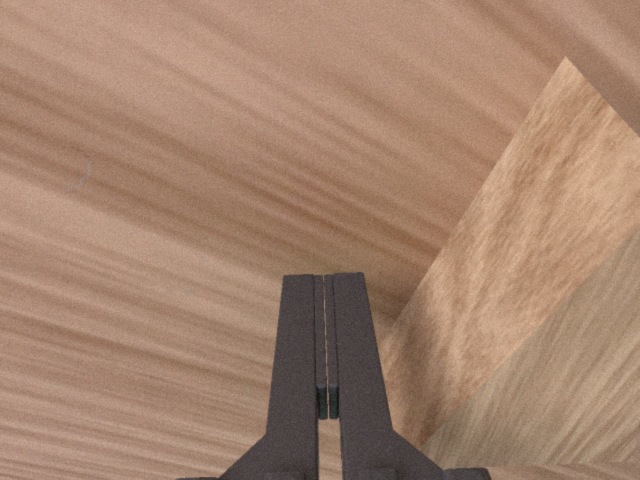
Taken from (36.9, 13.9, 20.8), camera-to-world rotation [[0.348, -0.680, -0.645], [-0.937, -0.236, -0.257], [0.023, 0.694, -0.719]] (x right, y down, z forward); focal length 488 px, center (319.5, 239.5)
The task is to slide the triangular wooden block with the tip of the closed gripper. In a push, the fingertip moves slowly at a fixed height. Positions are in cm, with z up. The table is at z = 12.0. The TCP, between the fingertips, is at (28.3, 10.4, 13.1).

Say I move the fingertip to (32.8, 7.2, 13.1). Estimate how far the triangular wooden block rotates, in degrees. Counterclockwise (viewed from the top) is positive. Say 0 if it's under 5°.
-22
